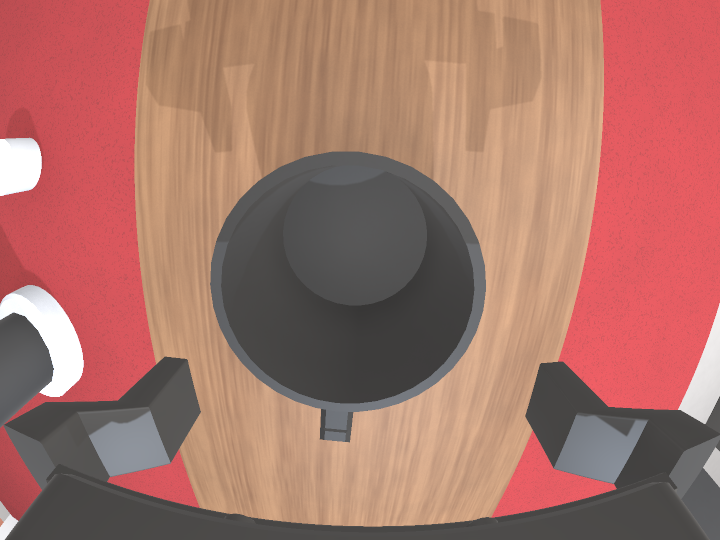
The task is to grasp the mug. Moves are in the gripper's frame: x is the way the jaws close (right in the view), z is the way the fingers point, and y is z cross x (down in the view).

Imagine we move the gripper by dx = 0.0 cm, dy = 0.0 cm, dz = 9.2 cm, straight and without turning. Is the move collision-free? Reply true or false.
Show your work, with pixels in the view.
Path of the gripper's tip: (363, 398) to (364, 284)
Height above the table: 9.9 cm to 0.7 cm
After 5.9 cm, the body of the gripper hits the mug at (274, 387).
Answer: false

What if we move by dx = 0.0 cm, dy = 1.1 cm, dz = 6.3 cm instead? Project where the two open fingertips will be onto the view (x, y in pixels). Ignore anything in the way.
(256, 326) and (472, 329)

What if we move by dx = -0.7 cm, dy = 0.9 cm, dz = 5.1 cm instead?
(232, 334) and (463, 338)
